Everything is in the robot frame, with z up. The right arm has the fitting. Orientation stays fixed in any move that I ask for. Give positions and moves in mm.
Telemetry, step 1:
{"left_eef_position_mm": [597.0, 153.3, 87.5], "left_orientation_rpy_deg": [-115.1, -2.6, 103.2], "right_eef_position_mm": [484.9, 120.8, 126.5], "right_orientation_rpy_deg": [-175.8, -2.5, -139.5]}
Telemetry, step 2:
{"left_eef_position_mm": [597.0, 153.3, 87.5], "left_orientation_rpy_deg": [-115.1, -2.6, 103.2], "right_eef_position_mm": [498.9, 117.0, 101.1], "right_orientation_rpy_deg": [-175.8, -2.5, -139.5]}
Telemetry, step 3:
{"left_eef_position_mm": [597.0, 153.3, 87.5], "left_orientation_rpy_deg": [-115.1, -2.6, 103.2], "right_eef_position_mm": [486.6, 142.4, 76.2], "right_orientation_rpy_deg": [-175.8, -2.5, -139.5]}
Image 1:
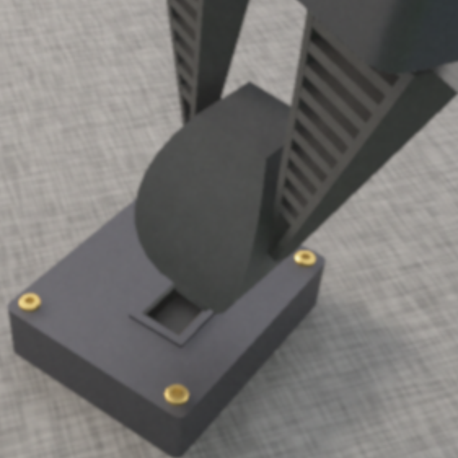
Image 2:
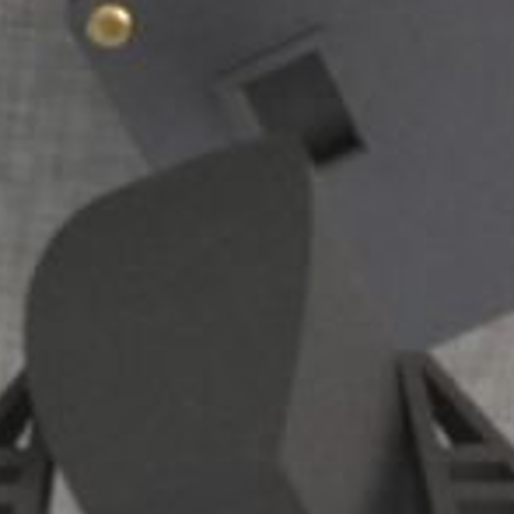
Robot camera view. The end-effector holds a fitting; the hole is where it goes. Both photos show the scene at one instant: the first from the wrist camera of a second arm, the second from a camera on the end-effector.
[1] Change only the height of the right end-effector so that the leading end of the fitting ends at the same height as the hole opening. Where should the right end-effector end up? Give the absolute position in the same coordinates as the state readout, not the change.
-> [486.6, 142.4, 59.9]
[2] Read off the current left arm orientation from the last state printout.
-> [-115.1, -2.6, 103.2]
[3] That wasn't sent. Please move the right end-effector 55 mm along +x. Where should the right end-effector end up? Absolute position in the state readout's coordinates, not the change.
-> [541.6, 142.4, 76.2]
